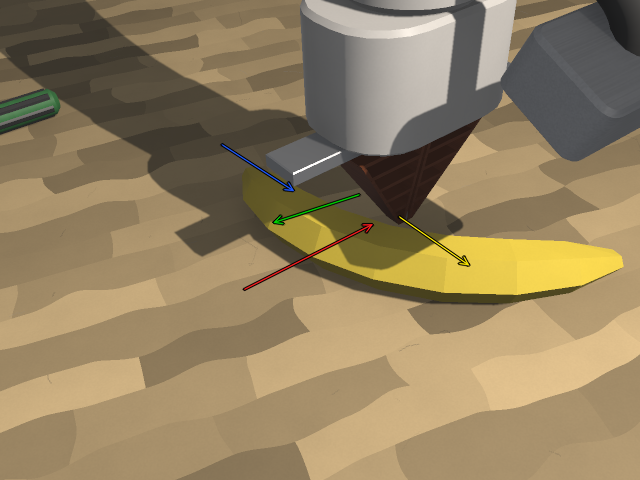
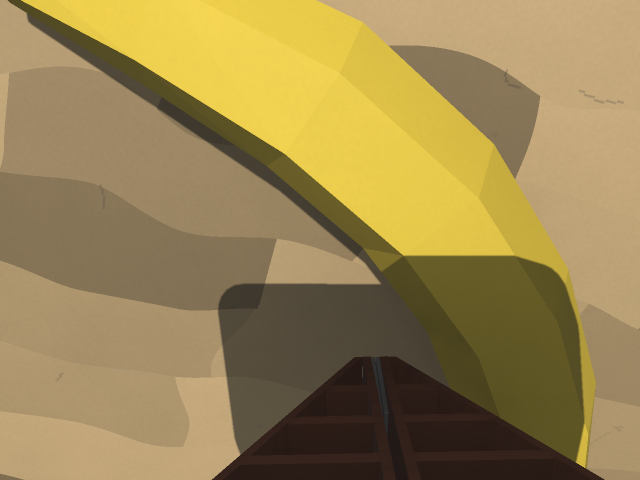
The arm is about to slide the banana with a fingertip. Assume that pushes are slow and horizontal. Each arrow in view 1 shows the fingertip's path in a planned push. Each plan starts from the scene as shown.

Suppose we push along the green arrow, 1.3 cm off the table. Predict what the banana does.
It slides, and turns counterclockwise by about 15° (seen from above).

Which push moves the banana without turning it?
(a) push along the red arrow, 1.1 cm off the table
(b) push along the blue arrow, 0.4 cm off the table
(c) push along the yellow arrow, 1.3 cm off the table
(b)
